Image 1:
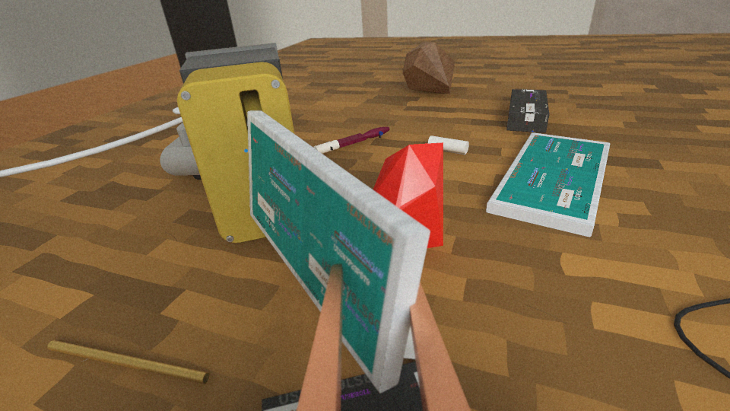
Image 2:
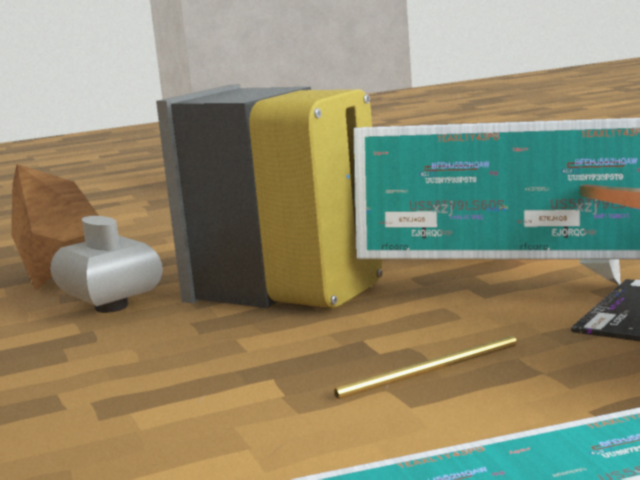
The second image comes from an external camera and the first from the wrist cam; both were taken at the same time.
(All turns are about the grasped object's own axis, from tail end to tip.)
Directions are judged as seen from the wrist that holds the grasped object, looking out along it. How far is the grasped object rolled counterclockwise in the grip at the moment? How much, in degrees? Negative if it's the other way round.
-11
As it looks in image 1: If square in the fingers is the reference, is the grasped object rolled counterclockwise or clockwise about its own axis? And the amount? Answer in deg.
11° clockwise
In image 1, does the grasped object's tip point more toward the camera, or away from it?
away
